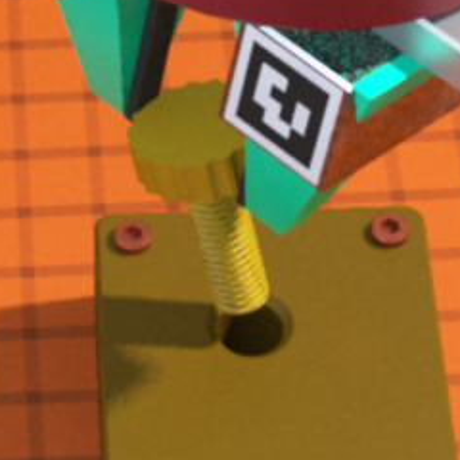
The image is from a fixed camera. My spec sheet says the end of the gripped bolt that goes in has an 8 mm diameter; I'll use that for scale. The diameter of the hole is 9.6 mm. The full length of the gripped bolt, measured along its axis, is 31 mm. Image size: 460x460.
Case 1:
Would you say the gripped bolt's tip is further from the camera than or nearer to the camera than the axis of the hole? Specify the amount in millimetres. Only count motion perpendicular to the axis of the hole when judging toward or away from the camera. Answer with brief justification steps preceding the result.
Leading end at (241, 297), hole at (250, 323)
Gap along the axis ≈ 5.7 mm
Pushed straight in, it lands at (240, 320)
Its miss has a component of 2.1 px further from the camera
Scale that way ≈ 5.76 px/mm
Offset = 2.1 / 5.76 = 0.4 mm
So: 0.4 mm further

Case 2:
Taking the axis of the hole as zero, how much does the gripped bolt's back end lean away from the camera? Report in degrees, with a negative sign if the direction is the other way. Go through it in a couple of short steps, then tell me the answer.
If it were straight, the gripped bolt would be seen about 36° from end-on
It's seen about 50° from end-on
Its back end leans 50 - 36 = 14° further from the camera, so its leading end points nearer to the camera
So: 14

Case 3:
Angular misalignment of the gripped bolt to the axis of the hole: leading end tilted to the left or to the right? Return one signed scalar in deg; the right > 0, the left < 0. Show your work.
Leading end at (241, 297)
30 mm back along its center line: (198, 129)
If it were straight, that would be at (250, 162)
The difference has a component of 55.4 px to the left
At about 7.6 px/mm, that's 55.4 / 7.6 = 7.3 mm
Its back end leans asin(7.3 / 30) = 14° that way, so its leading end points to the right
So: 14
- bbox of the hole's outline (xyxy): [216, 296, 284, 351]
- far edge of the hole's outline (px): (252, 296)
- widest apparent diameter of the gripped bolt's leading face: 55 px
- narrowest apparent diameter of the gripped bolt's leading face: 35 px
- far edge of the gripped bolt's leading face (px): (244, 279)
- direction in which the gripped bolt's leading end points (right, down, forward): [0.27, 0.78, 0.57]
